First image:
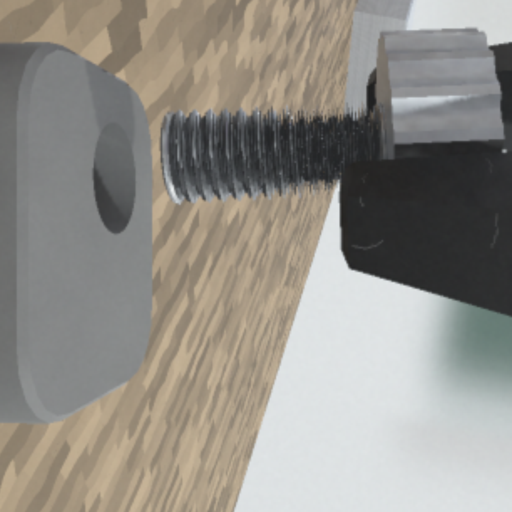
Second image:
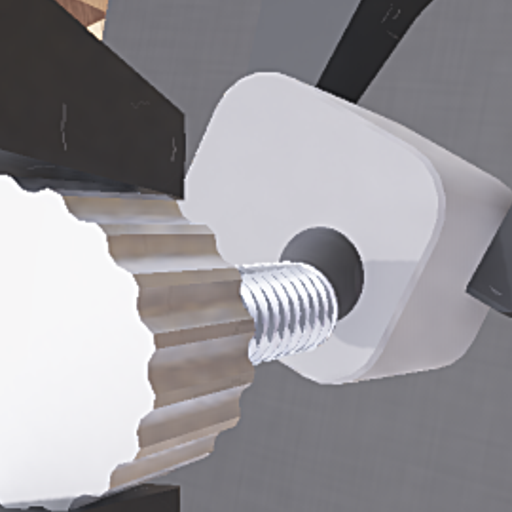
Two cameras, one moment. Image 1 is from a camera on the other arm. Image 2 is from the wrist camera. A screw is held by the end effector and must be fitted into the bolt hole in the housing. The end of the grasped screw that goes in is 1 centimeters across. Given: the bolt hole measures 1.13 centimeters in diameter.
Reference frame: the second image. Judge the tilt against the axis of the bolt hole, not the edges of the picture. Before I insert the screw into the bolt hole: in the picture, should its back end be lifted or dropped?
Lifted

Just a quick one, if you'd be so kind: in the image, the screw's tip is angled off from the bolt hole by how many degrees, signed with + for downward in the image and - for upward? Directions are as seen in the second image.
-5°

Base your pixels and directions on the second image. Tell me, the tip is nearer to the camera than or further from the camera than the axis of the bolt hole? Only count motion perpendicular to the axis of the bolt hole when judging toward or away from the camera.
nearer
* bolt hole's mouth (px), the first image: [116, 178]
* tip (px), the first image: [170, 157]
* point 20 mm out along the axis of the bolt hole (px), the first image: [312, 178]
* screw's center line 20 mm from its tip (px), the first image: [360, 149]
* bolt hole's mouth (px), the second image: [320, 275]
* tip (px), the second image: [299, 306]
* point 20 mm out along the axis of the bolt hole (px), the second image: [185, 268]
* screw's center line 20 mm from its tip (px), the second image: [152, 328]
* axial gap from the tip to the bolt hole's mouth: 4.7 mm
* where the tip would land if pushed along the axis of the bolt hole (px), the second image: [326, 306]
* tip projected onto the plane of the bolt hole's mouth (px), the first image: [126, 157]

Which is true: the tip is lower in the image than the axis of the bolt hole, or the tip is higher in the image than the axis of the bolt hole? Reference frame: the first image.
higher

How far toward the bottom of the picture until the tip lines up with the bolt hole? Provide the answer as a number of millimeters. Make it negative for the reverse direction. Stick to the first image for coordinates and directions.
2.1

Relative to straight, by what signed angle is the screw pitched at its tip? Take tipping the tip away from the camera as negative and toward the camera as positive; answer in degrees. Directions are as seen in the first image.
+5°

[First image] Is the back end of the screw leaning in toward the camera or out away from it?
away
